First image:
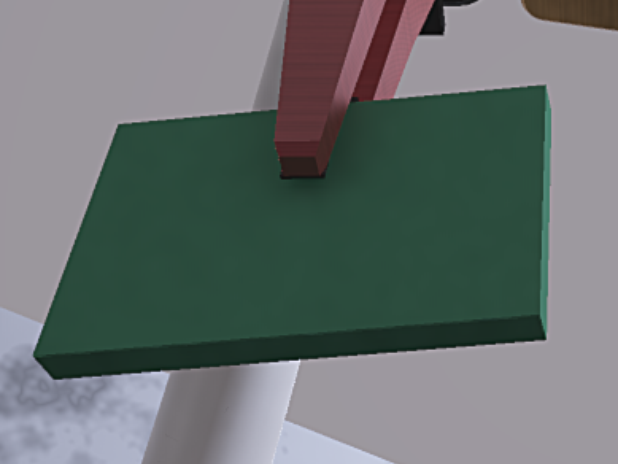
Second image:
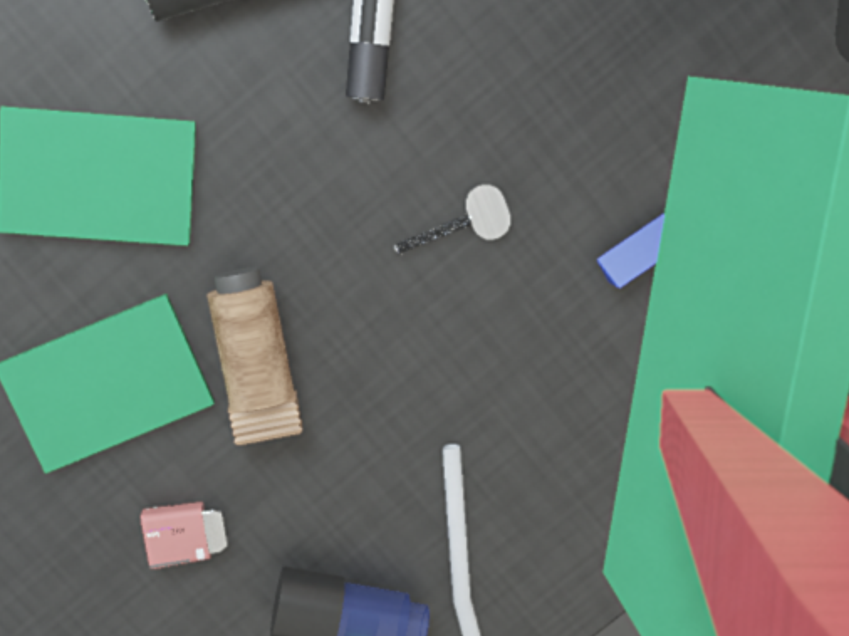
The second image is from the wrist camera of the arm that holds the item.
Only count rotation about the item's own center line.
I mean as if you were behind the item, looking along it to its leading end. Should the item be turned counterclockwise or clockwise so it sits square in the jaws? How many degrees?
6.8° counterclockwise
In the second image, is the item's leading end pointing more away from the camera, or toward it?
away
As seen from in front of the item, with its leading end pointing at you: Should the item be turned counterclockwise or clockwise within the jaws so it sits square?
clockwise
